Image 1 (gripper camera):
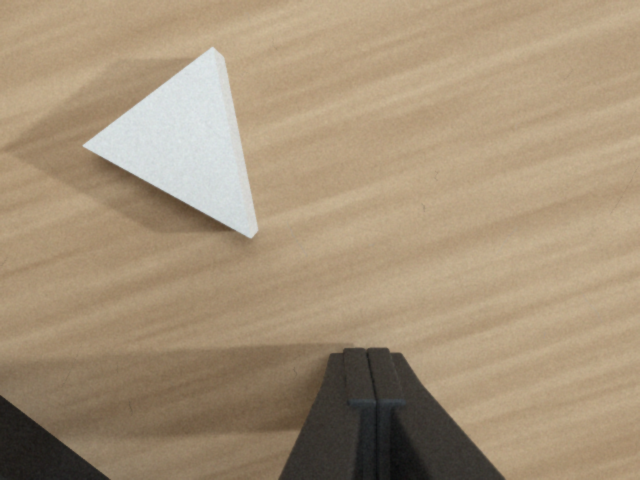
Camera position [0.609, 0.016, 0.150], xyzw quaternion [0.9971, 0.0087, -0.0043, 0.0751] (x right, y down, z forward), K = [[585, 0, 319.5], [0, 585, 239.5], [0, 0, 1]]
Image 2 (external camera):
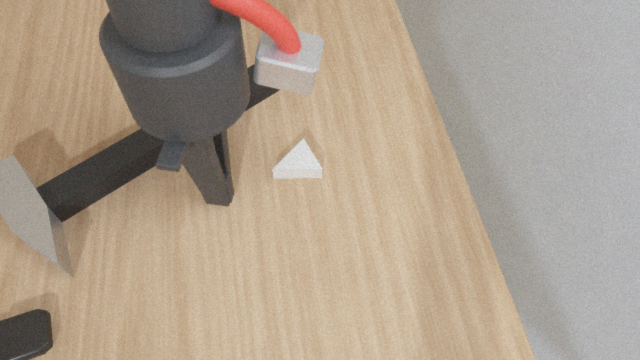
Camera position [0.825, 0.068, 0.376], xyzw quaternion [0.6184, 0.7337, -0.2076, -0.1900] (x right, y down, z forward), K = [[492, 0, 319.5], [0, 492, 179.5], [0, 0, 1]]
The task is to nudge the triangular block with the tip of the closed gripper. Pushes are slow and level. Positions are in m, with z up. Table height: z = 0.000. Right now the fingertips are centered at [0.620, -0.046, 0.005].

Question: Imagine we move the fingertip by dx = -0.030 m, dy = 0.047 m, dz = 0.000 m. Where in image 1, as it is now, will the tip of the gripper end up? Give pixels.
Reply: [250, 207]

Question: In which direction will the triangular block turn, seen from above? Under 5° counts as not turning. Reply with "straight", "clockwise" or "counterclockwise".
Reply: straight

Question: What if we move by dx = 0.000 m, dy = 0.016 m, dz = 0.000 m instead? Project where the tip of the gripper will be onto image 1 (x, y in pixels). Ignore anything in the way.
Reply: [367, 332]
